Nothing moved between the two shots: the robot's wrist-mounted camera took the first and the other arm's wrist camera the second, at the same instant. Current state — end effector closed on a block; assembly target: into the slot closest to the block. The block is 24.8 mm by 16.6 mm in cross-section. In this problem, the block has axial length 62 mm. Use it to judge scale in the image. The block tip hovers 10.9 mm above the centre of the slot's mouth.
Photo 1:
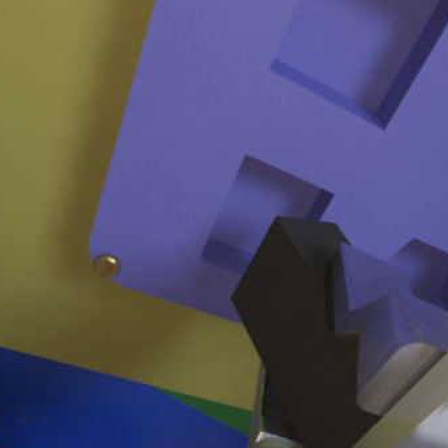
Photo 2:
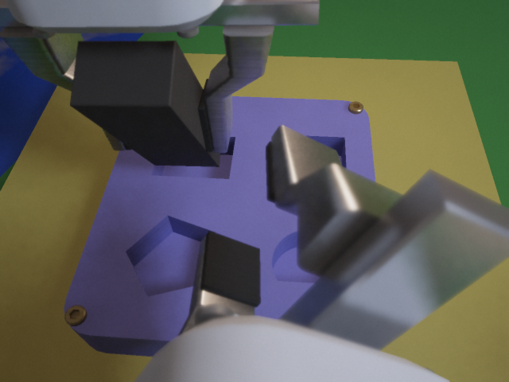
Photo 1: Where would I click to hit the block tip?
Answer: (281, 260)
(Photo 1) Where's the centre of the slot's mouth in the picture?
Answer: (264, 227)
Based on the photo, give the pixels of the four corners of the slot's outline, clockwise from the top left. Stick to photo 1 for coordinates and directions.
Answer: (245, 153), (335, 194), (280, 288), (198, 259)
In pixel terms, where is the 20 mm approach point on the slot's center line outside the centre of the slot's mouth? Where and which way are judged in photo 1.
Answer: (264, 277)
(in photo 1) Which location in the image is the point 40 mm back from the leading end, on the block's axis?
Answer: (368, 407)
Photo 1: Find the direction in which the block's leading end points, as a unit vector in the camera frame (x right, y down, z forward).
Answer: [-0.46, -0.74, 0.49]
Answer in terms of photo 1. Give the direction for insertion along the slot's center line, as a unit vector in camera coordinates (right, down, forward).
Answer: [-0.08, -0.64, 0.76]
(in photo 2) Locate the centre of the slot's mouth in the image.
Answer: (194, 155)
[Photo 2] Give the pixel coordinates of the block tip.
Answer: (188, 144)
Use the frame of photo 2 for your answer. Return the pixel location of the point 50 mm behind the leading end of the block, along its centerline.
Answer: (140, 92)
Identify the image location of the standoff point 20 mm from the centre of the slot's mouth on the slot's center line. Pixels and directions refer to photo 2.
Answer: (187, 119)
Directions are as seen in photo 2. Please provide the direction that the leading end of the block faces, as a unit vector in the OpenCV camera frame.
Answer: [0.10, 0.18, 0.98]
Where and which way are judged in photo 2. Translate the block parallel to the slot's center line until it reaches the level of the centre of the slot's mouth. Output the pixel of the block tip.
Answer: (192, 163)
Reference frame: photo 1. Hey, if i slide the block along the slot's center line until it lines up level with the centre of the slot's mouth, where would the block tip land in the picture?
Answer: (280, 234)
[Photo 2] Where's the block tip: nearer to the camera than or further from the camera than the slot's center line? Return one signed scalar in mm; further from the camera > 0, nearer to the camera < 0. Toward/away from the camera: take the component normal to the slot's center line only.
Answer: -4.1
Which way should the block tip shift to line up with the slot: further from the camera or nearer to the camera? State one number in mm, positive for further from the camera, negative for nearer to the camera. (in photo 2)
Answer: 4.1
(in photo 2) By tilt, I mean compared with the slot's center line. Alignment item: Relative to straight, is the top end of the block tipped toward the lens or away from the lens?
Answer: The top end is tipped 25° toward the lens.
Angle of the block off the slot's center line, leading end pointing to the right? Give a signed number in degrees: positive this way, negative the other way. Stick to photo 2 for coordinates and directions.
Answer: 11
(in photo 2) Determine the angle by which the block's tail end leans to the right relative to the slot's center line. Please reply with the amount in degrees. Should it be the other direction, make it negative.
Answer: -11
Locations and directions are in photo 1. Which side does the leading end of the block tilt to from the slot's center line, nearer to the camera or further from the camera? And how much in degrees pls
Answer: nearer, 15°
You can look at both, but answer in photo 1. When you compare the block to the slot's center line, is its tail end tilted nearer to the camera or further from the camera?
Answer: further
